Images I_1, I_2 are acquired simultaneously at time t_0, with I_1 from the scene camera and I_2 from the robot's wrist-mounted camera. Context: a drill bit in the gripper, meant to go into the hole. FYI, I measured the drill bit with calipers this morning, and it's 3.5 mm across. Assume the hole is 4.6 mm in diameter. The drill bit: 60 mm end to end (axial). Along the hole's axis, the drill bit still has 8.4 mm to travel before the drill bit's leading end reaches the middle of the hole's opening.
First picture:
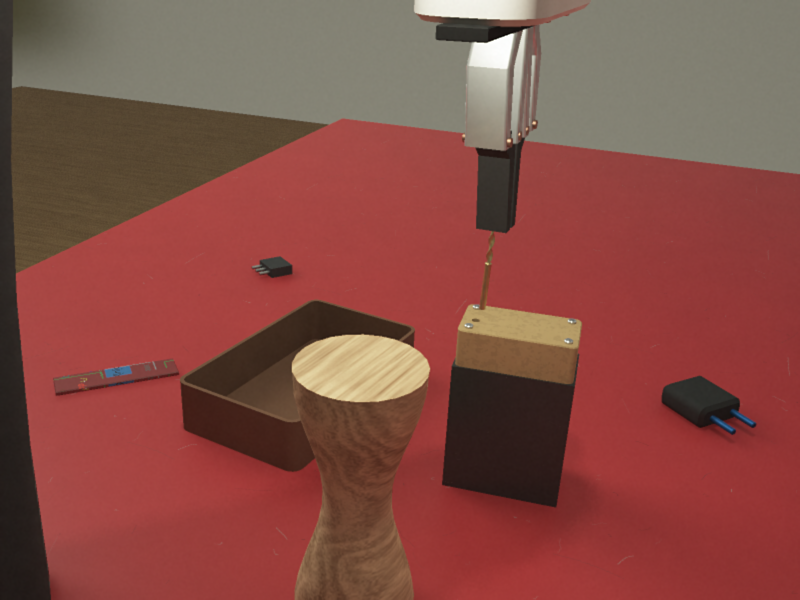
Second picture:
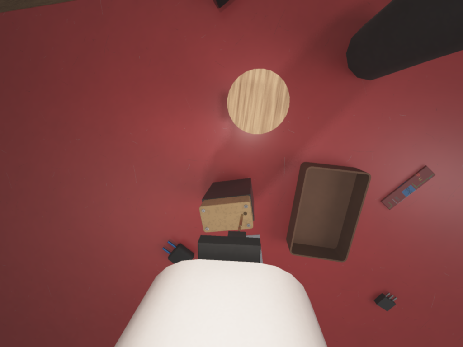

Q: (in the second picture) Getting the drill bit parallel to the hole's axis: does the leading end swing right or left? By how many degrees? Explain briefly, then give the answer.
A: Leading end at (242, 215)
30 mm back along its center line: (239, 228)
If it were straight, that would be at (240, 228)
The difference has a component of 0.9 px left
At about 0.98 px/mm, that's 0.9 / 0.98 = 0.9 mm
Its rear end leans asin(0.9 / 30) = 2° that way, so its leading end points right
Answer: 2° left
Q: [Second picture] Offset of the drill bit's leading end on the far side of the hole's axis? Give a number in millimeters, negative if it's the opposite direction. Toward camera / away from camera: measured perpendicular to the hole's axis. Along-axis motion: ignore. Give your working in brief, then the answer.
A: The second picture: leading end at (242, 215), hole at (245, 213)
The first picture: leading end at (482, 309), hole at (475, 320)
Let g be the gap along the axis, d the offset away from the second picture's camera, and s the offset to the right in the second picture
s ≈ -3.6 mm
In the second picture it looks 2.0 mm out along the axis: 0.44 g + 0.9 d + 0.02 s = 2.0
In the first picture it looks 6.4 mm out along the axis: 0.9 g + 0.4 d + 0.15 s = 6.4
Solving: g = 8.5 mm, d = -1.9 mm
Answer: -1.9
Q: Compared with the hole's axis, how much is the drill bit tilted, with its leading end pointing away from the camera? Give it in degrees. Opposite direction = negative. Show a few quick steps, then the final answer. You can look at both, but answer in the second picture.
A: If it were straight, the drill bit would be seen about 27° from end-on
It's seen about 28° from end-on
Its rear end leans 28 - 27 = 1° away from the camera, so its leading end points towards the camera
Answer: -1
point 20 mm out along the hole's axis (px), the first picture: (479, 286)
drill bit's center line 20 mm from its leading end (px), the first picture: (486, 274)
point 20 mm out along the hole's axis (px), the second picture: (244, 221)
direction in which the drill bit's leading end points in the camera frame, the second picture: [0.13, -0.26, 0.96]
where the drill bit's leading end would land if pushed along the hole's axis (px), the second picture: (242, 211)
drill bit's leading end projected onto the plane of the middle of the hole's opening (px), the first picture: (480, 323)
